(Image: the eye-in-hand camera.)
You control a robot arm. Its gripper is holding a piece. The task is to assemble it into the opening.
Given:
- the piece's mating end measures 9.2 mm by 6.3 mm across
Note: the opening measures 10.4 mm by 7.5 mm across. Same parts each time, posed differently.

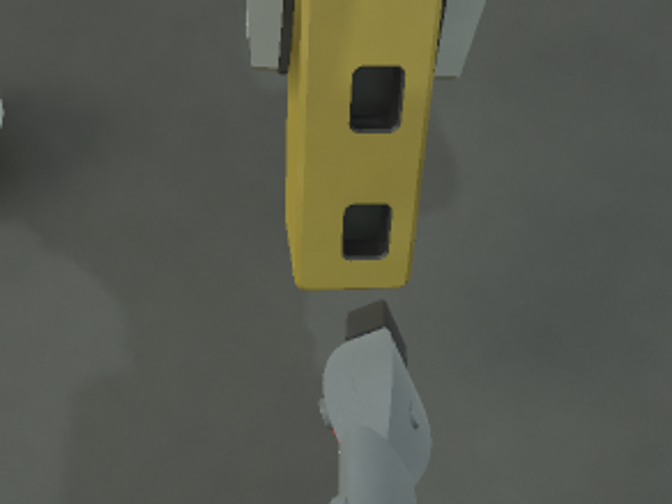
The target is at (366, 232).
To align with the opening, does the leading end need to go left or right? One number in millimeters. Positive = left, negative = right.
-3

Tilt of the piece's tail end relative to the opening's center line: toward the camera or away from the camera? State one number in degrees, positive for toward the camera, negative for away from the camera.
13

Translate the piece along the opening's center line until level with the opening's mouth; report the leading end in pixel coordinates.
(353, 244)

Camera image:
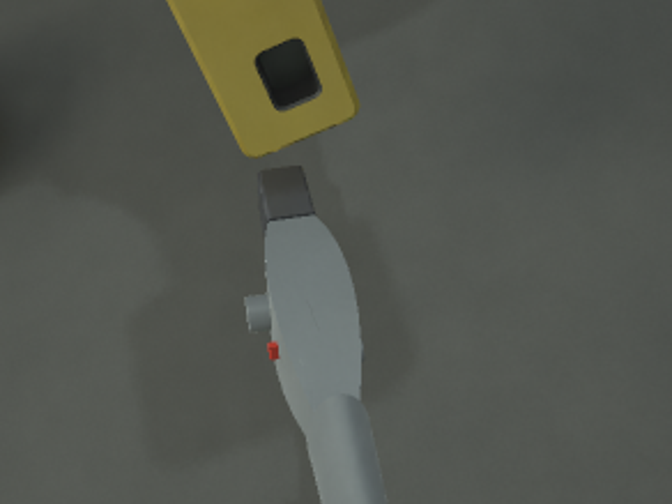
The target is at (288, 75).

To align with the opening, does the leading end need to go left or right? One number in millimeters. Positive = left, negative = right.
-5

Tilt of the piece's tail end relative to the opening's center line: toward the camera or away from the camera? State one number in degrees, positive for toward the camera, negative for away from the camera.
-7

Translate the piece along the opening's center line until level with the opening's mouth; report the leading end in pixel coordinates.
(260, 91)

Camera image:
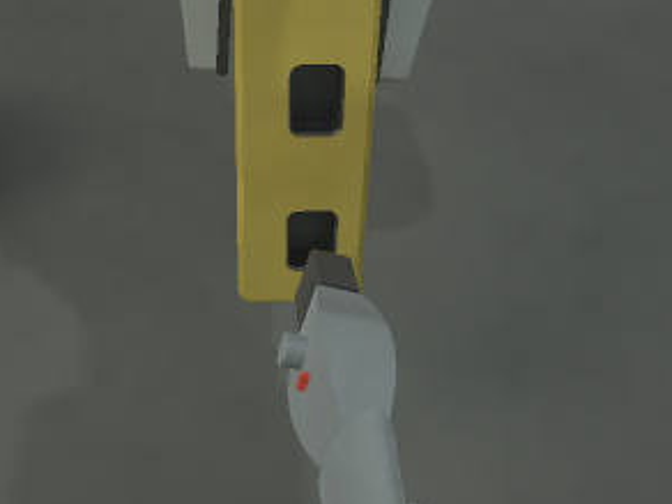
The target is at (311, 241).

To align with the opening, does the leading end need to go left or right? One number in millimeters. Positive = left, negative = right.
1

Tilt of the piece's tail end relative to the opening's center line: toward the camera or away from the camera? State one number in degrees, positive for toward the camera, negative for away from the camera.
0

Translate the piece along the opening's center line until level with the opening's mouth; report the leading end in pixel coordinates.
(312, 223)

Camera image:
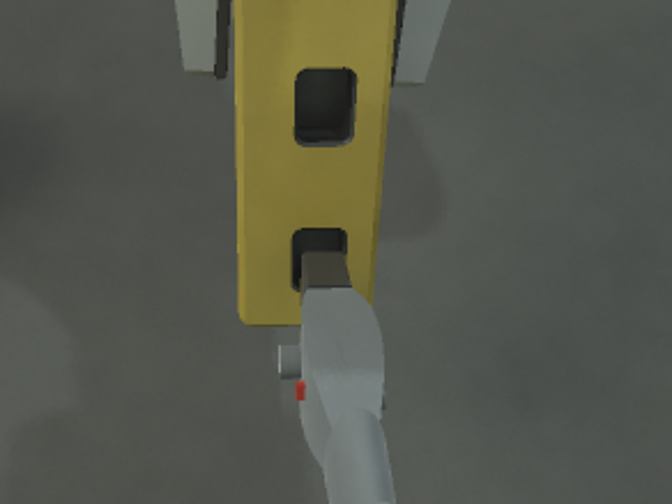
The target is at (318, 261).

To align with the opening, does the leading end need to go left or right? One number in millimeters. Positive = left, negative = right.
0

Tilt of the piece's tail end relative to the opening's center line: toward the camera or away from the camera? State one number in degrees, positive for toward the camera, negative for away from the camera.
0

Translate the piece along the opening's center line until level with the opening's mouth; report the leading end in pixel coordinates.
(318, 261)

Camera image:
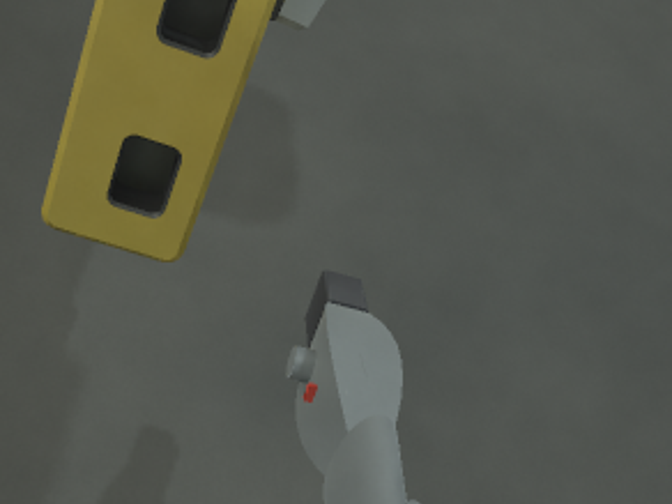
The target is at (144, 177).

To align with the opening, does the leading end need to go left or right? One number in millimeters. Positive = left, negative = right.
27

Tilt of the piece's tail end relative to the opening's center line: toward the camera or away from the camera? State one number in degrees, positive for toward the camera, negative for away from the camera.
4

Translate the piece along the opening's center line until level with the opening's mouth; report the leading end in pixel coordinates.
(332, 297)
